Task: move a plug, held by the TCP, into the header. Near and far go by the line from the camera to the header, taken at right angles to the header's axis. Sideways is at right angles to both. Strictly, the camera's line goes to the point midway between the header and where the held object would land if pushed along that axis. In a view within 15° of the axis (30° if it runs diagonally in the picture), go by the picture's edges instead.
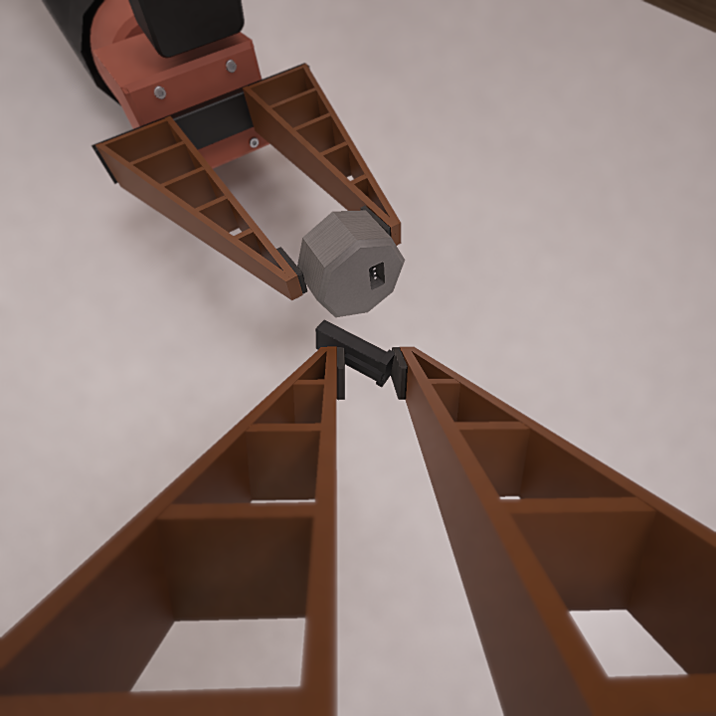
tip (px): (319, 334)
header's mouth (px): (377, 276)
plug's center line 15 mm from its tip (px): (364, 357)
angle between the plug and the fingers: 63.6°
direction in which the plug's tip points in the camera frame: [-0.85, -0.45, 0.28]
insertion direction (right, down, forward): [-0.47, -0.70, 0.54]
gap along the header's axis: 13 mm
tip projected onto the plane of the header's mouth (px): (301, 306)
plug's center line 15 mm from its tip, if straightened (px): (343, 371)
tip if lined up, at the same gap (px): (397, 301)

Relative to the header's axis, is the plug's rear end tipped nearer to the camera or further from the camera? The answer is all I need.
further

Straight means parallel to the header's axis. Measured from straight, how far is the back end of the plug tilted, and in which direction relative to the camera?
16.8°, away from the camera

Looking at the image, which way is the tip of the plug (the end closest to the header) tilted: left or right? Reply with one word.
left

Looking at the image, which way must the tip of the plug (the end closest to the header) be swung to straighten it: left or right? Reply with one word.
right

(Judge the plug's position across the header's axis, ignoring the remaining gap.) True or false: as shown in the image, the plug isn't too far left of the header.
False

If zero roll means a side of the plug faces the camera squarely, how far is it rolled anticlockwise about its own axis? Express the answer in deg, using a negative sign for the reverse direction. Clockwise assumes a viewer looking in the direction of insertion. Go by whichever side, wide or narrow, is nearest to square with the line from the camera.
-35.2

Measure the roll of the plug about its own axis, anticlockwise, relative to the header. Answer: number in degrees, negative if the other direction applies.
-9.1
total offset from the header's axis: 26 mm
